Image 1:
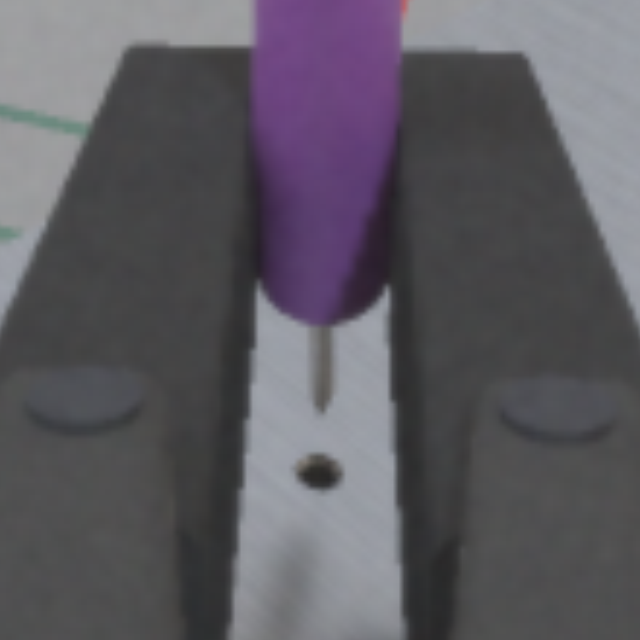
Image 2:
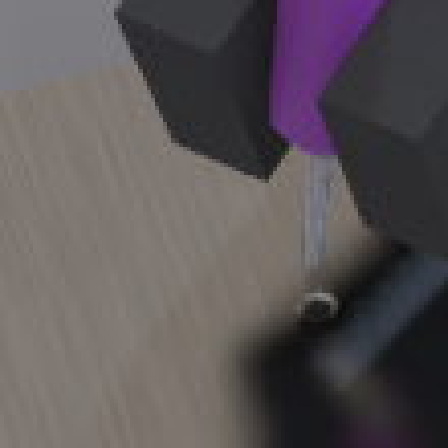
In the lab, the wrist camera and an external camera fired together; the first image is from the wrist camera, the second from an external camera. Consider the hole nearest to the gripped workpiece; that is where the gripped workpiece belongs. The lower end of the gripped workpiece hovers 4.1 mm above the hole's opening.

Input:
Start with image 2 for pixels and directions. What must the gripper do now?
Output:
Tilt the gripped workpiece's top 15 degrees left and 8 degrees toward the camera, pivoting on its tip. Shift the gripped workpiece 0.5 mm away from the camera. Then slide it straight in.
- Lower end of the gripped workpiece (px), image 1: (320,414)
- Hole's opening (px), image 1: (319,472)
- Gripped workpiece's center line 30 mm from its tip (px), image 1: (325,98)
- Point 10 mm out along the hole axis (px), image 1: (336,342)
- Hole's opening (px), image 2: (316,306)
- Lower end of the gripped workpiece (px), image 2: (309,276)
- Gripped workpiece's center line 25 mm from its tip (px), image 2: (336,9)
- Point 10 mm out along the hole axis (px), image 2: (295,220)
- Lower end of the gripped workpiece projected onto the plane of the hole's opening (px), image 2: (317,311)
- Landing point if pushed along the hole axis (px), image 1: (313,467)
